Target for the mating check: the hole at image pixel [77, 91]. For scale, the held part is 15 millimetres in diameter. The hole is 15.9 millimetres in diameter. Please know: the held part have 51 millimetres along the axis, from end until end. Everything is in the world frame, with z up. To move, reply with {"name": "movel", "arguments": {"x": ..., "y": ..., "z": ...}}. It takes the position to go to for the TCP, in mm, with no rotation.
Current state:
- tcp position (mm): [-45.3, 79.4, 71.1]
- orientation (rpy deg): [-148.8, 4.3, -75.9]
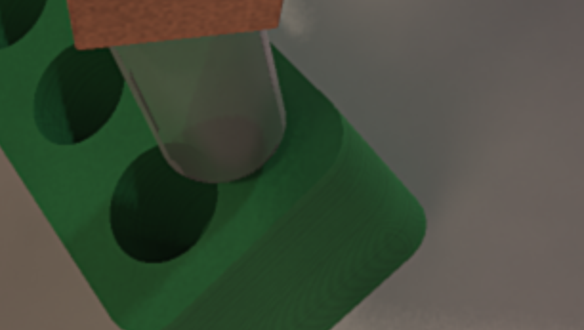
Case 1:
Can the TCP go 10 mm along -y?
{"name": "movel", "arguments": {"x": -45.3, "y": 69.4, "z": 71.1}}
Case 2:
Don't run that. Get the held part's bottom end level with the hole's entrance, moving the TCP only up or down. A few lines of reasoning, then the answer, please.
Now at [-45.3, 79.4, 71.1]
Move by [0.0, 0.0, -4.1]
x: -45.3 + 0.0 = -45.3
y: 79.4 + 0.0 = 79.4
z: 71.1 - 4.1 = 67.0
=> {"name": "movel", "arguments": {"x": -45.3, "y": 79.4, "z": 67.0}}
